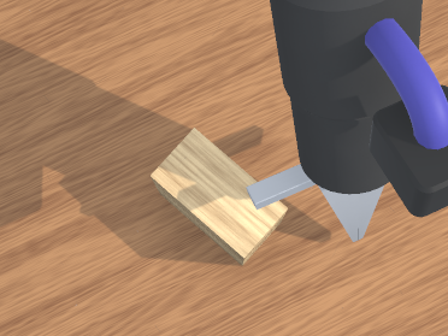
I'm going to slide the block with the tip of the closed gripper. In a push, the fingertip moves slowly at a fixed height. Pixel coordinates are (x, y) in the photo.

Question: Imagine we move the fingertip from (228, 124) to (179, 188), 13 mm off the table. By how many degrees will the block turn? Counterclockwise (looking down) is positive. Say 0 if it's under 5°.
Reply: 37
